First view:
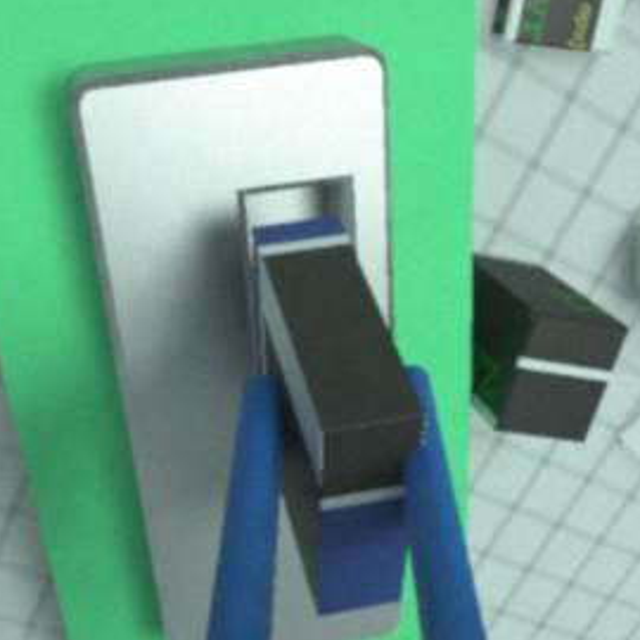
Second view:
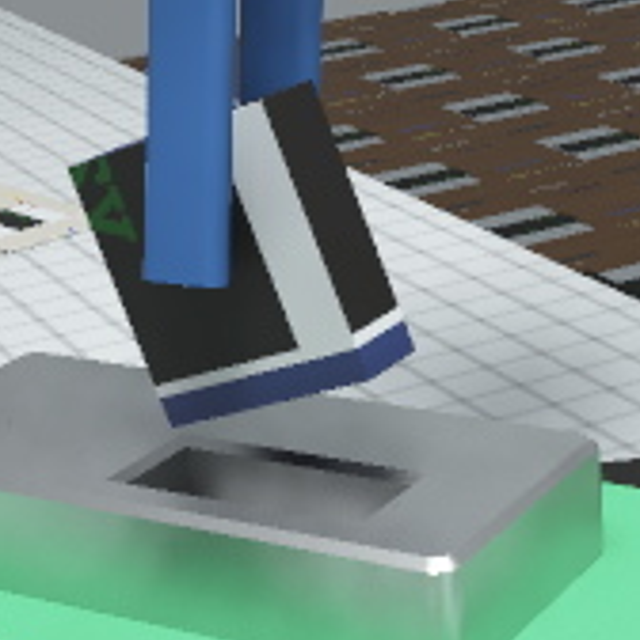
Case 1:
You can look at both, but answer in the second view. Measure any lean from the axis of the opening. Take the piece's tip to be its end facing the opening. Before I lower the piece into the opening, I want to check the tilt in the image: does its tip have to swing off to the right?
No
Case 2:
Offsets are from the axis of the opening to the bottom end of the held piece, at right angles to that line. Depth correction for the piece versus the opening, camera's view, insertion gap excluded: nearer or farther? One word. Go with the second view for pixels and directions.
nearer
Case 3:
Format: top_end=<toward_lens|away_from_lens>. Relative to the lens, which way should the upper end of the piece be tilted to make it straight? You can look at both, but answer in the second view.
top_end=toward_lens
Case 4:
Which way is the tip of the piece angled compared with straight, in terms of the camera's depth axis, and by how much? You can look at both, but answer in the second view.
Toward the camera, 12°
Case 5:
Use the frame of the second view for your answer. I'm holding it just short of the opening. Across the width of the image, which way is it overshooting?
To the right.
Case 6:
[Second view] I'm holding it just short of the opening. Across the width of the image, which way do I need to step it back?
To the left.
